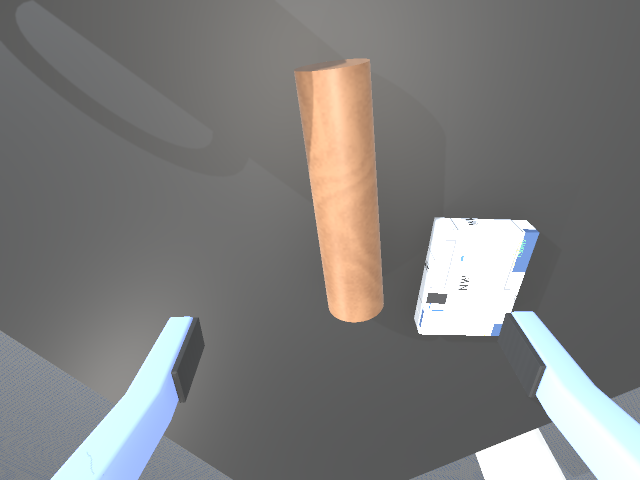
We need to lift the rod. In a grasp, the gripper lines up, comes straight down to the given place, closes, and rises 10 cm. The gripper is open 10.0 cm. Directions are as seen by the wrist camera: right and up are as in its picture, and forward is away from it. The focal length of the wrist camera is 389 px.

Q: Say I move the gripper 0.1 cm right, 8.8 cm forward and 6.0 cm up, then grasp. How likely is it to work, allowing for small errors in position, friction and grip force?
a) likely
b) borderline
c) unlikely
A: b

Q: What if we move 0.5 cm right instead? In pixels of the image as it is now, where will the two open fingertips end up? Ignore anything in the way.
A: [216, 331] and [515, 326]

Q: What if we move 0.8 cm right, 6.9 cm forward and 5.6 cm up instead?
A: [259, 189] and [454, 186]

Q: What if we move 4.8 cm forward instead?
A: [234, 306] and [451, 303]

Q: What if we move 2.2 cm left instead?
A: [136, 331] and [434, 326]
